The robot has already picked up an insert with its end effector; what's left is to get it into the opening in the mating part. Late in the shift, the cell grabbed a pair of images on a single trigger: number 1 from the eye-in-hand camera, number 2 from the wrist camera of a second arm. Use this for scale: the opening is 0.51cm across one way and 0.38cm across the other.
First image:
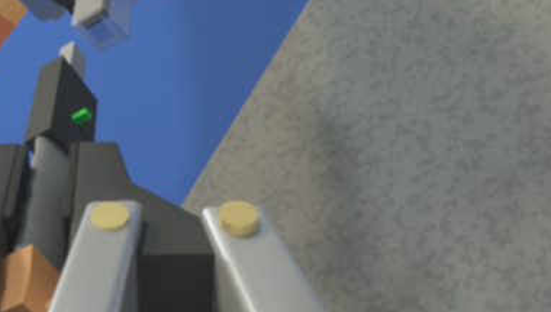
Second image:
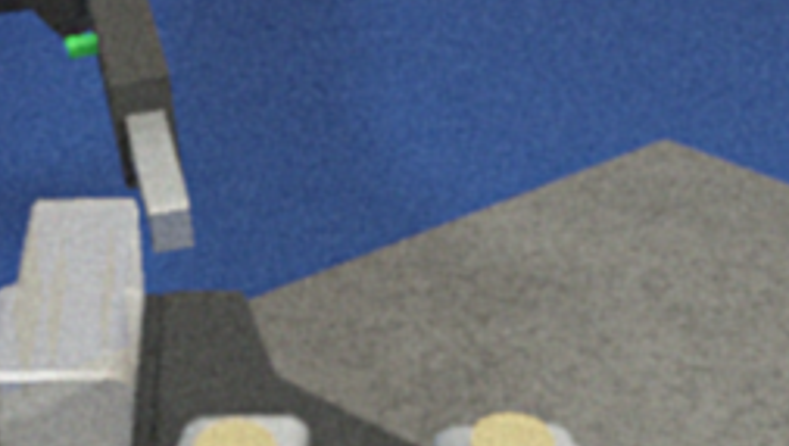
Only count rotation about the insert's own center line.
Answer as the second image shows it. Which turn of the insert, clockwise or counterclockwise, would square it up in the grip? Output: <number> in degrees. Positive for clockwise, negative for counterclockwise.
-31
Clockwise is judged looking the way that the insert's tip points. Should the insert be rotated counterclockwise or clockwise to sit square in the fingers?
clockwise
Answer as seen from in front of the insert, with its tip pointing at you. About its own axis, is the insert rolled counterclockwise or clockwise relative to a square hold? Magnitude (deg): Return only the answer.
clockwise, 31°
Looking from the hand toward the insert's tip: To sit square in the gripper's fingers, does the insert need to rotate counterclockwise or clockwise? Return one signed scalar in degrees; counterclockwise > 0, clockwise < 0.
-31
